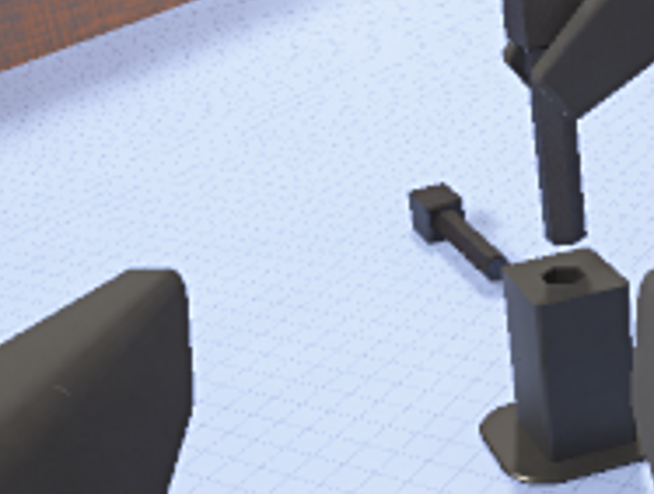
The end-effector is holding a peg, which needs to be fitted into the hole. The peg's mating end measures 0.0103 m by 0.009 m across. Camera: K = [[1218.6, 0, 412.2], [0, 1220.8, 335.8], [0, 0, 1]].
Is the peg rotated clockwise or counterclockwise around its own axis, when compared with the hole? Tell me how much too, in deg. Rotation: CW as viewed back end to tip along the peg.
Unclear from this view: somewhere between 12° clockwise and 26° counterclockwise. I'd look again from closer, or from another side.
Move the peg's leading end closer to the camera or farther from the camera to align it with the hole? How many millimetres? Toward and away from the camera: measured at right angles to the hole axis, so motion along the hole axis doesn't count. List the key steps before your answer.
Tip at (566, 240), hole at (563, 274)
Gap along the axis ≈ 7.8 mm
Pushed straight in, it lands at (568, 269)
Its miss has a component of 5.0 px farther from the camera
Scale that way ≈ 1.74 px/mm
Offset = 5.0 / 1.74 = 2.9 mm
=> 2.9 mm closer
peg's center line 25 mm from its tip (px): (556, 139)
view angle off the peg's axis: 70°
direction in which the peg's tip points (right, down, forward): [0.14, 0.90, 0.40]
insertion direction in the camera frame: [0.13, 0.88, 0.46]
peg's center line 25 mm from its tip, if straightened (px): (558, 141)
